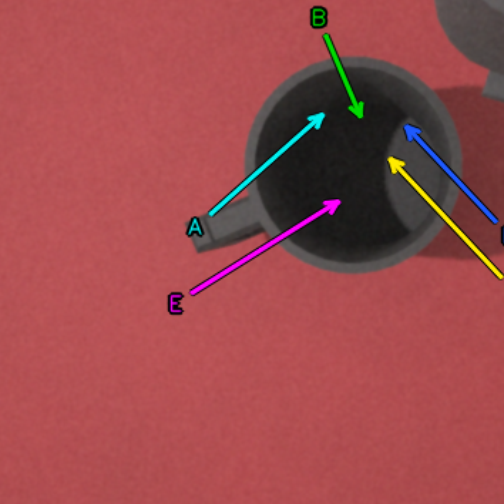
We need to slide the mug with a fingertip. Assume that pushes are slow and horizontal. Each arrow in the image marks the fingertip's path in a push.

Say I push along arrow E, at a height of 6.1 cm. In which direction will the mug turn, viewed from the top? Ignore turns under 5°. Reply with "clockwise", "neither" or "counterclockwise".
counterclockwise
